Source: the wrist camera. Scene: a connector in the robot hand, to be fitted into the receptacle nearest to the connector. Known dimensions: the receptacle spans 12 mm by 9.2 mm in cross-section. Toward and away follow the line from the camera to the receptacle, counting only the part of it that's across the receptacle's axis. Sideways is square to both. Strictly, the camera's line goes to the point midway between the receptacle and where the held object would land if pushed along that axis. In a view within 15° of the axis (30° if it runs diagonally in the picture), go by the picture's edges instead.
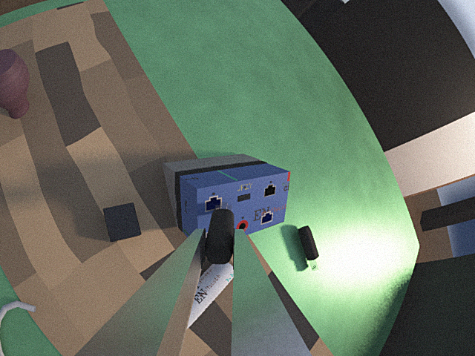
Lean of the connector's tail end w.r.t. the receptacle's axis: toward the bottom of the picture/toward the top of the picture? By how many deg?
22° down

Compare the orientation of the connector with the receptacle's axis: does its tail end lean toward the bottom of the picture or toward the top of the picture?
Down

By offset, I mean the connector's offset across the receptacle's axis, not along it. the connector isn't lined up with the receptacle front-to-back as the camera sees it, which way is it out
back, away from the camera

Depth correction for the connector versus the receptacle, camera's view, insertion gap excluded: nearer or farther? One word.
nearer

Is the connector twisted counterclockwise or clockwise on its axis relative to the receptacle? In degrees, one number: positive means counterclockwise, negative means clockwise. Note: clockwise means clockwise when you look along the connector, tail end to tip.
+2

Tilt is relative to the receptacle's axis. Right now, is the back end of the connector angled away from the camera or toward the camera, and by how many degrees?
Toward the camera, 28 degrees

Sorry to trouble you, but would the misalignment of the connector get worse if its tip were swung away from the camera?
Yes

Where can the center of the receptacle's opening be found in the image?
(213, 204)

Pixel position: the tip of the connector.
(224, 208)

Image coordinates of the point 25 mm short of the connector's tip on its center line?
(222, 225)

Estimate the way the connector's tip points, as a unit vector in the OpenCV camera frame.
[0.00, -0.30, 0.95]

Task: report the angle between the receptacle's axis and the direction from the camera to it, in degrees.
38

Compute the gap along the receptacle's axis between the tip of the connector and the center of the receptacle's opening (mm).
3.4

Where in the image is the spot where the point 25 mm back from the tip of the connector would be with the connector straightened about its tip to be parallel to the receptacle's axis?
(244, 223)

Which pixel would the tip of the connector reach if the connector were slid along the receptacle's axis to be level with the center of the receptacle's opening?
(221, 207)

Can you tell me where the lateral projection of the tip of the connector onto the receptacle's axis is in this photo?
(215, 206)
